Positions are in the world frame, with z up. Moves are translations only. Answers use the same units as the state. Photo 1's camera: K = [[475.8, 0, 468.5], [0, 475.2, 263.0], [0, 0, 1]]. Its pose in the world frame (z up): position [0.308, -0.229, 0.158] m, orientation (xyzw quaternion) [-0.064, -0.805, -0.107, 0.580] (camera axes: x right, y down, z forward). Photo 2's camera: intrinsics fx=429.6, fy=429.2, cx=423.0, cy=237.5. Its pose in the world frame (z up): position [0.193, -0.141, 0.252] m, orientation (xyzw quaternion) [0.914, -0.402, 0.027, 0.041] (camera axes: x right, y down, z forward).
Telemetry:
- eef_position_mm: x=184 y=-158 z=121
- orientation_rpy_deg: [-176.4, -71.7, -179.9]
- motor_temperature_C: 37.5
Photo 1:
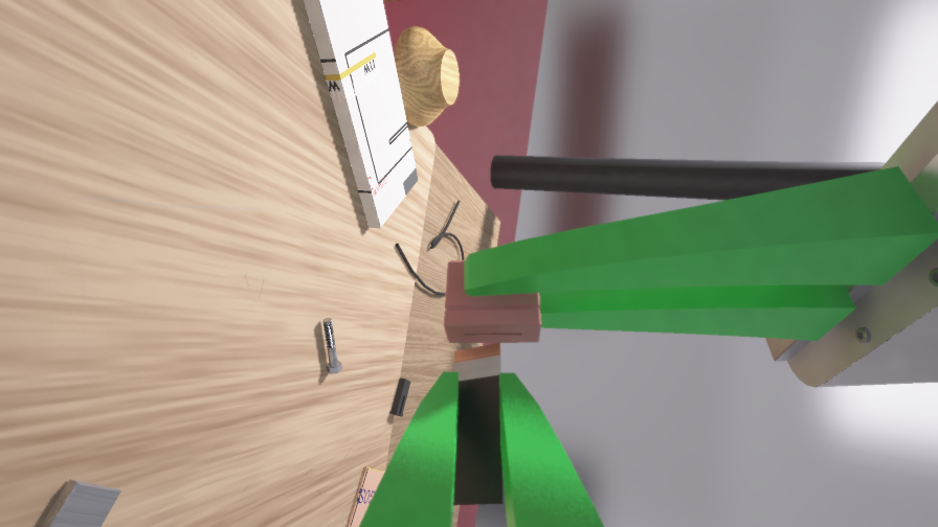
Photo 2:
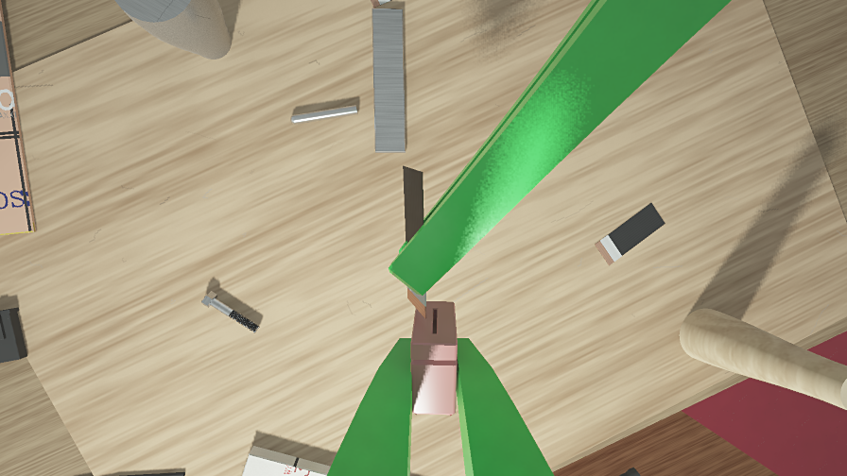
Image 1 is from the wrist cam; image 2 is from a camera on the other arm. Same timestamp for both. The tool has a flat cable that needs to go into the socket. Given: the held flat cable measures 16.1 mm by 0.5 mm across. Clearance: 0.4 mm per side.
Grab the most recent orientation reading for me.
[-176.4, -71.7, -179.9]
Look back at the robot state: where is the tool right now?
x=184 y=-158 z=121
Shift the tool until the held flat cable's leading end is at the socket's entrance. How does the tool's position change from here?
x=2 y=-6 z=5
